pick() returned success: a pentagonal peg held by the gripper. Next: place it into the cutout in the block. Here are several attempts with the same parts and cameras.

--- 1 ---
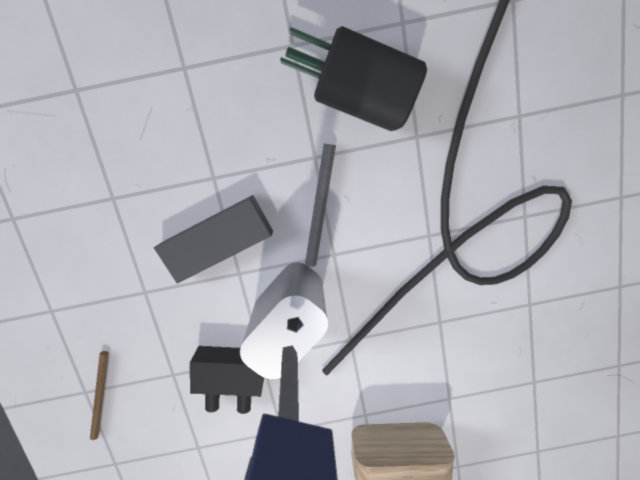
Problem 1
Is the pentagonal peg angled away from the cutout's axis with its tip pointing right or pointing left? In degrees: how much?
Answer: left, 2 deg

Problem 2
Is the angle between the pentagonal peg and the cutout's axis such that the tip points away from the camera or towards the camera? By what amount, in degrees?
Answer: away, 2 deg

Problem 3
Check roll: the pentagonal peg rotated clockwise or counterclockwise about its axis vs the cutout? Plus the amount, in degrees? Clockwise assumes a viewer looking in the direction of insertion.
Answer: clockwise, 2 deg

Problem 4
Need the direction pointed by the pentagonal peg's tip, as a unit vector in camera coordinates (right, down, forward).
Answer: [-0.07, -0.22, 0.97]

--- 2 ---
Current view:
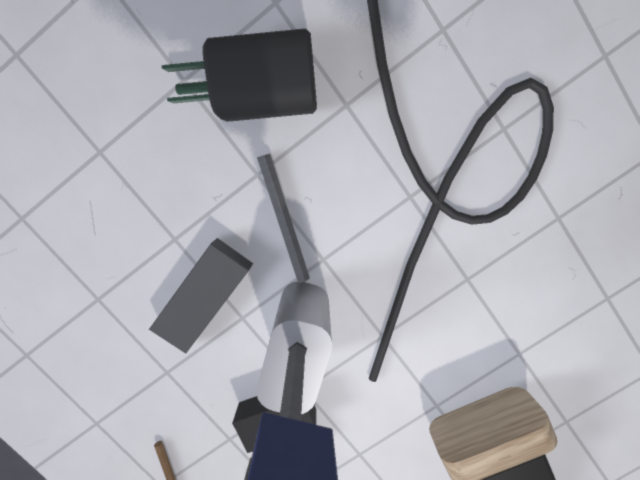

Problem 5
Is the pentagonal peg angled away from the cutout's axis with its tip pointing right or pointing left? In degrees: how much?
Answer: 0 deg

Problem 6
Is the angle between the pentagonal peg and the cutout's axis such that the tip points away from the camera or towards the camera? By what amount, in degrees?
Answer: 0 deg

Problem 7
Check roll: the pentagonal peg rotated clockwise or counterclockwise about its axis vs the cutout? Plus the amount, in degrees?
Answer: 0 deg

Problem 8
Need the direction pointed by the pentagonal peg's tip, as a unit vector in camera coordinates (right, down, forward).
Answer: [-0.01, -0.22, 0.98]

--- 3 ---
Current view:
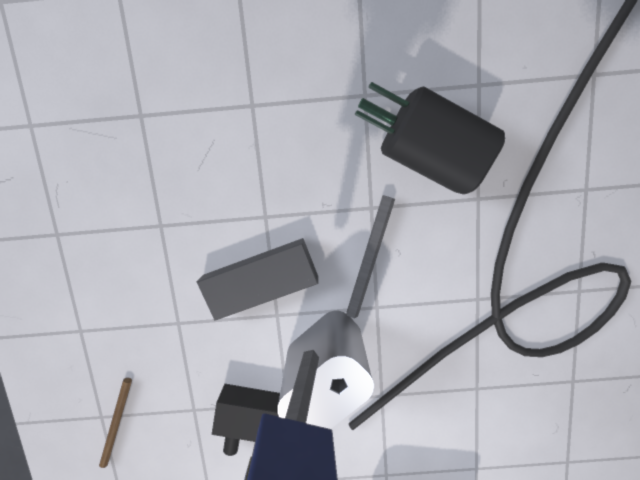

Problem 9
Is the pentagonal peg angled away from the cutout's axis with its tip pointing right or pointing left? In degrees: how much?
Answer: right, 5 deg

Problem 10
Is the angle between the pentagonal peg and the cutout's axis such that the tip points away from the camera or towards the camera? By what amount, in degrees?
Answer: away, 2 deg

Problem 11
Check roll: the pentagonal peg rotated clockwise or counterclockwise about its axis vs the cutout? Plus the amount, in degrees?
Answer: counterclockwise, 11 deg

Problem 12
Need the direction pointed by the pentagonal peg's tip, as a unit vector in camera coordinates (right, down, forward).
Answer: [0.10, -0.18, 0.98]
